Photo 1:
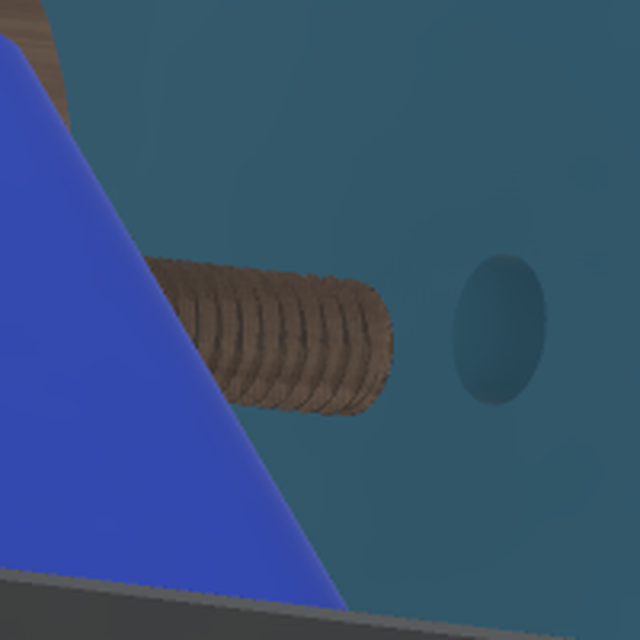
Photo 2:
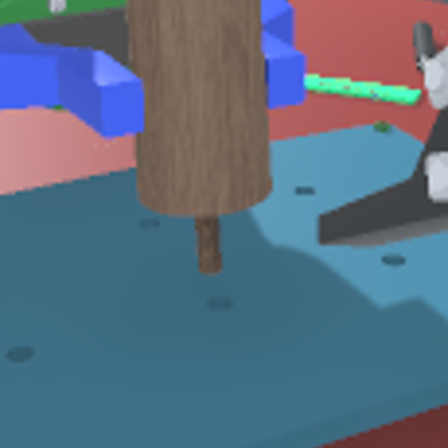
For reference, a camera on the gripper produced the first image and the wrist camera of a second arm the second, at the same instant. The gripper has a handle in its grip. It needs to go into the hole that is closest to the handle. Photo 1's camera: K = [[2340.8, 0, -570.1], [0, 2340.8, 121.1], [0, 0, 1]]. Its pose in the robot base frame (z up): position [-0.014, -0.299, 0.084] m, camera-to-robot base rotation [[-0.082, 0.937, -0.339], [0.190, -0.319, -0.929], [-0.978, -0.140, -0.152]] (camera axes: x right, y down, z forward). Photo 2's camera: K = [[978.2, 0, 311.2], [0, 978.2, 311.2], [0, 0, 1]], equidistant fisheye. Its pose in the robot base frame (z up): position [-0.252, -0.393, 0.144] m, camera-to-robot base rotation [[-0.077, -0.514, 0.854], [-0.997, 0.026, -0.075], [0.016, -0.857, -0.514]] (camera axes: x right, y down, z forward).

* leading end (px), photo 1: (354, 348)
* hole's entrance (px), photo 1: (497, 329)
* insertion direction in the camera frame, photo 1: [0.98, 0.14, 0.15]
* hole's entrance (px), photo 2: (219, 303)
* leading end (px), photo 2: (210, 269)
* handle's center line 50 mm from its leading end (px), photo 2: (197, 71)
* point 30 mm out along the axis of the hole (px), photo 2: (215, 192)
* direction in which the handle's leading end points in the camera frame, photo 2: [0.02, 0.87, 0.49]
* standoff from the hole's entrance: 0.0082 m
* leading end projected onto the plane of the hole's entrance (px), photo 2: (211, 298)
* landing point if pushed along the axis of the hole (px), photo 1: (529, 372)
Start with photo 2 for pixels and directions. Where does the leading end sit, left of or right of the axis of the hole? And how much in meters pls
left, 0.0019 m
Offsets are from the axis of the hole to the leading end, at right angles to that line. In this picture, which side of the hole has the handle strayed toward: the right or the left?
It has strayed toward the left.
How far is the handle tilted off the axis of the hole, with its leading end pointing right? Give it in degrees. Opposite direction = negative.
+2
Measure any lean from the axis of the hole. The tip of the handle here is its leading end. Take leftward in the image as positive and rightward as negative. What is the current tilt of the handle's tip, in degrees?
-2°
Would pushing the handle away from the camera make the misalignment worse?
Yes
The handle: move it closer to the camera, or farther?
Closer
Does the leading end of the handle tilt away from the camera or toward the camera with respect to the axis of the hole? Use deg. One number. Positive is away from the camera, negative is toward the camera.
-2
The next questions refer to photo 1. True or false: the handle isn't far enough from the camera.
True
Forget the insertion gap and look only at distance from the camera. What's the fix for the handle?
Move it away from the camera.
